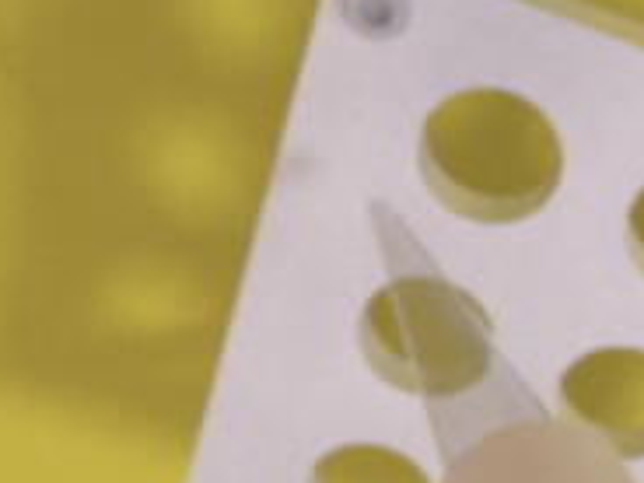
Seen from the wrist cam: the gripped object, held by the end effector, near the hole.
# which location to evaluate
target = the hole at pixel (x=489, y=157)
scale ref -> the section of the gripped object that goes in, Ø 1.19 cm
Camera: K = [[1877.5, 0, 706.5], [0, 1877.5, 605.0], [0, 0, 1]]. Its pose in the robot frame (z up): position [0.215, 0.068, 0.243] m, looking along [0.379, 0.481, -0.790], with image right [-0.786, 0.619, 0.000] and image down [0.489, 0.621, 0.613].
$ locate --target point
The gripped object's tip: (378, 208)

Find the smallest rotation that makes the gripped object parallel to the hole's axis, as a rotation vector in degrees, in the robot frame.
[14, 15, 0]
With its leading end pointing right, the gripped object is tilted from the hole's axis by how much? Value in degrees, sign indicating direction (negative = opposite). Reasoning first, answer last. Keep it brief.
Leading end at (378, 208)
30 mm back along its center line: (452, 354)
If it were straight, that would be at (332, 357)
The difference has a component of 115.8 px right
At about 11.29 px/mm, that's 115.8 / 11.29 = 10.3 mm
Its rear end leans asin(10.3 / 30) = 20° that way, so its leading end points left
Final answer: -20
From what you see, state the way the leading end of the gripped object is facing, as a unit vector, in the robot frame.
[0.26, -0.24, -0.94]
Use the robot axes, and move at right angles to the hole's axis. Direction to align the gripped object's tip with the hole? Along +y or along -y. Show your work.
Move right ≈ 9.7 mm, along [-0.55, 0.84, 0.00]
Move to the far side ≈ -3.4 mm, along [0.84, 0.55, 0.00]
y: 9.7 × 0.84 + -3.4 × 0.55 = 6.3 mm
Final answer: +y
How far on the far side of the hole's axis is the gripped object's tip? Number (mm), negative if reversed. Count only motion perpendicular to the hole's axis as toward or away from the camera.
3.4
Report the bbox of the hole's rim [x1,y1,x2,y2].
[416, 87, 563, 224]
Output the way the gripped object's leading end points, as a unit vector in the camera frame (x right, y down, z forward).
[-0.35, -0.60, 0.72]
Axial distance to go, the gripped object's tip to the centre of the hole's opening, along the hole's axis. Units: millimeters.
11.8 mm
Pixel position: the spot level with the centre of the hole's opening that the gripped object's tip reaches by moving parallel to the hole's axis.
(393, 158)
